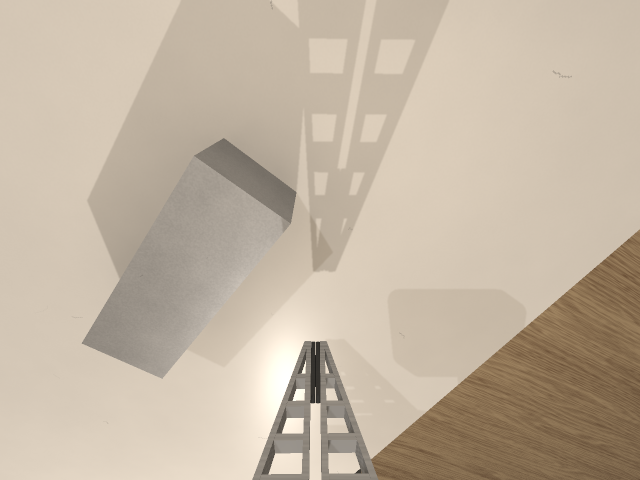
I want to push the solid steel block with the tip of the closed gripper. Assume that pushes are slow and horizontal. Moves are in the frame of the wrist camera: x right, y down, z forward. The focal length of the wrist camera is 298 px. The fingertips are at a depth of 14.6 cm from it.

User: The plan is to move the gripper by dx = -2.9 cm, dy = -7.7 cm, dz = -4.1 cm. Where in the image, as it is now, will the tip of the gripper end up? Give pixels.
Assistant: (231, 169)

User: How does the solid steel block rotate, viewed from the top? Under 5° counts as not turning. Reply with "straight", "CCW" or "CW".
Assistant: CCW
